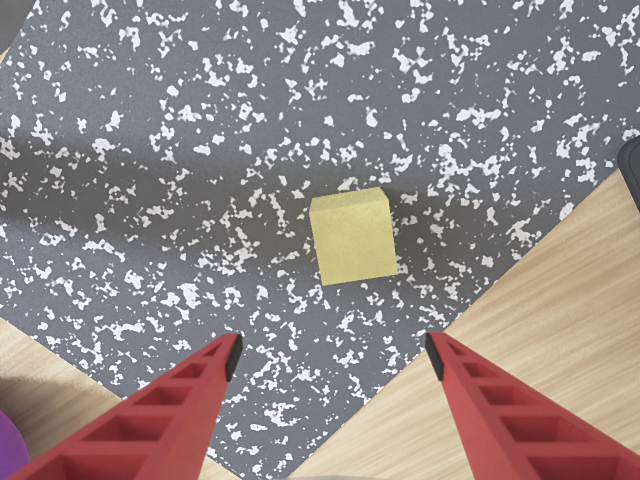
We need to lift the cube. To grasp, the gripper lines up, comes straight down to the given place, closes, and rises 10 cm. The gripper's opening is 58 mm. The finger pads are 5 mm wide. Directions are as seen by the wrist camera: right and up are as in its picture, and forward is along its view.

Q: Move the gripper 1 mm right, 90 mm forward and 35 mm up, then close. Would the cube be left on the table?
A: Yes

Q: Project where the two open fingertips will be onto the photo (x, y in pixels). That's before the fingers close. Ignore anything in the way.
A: (275, 234) and (383, 233)

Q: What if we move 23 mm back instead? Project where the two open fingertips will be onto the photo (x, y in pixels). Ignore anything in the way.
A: (226, 362) and (447, 361)

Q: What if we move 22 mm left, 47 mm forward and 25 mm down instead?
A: (213, 370) and (346, 370)

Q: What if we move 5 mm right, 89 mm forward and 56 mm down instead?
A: (284, 404) and (392, 404)

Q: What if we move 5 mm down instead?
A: (242, 356) and (425, 355)
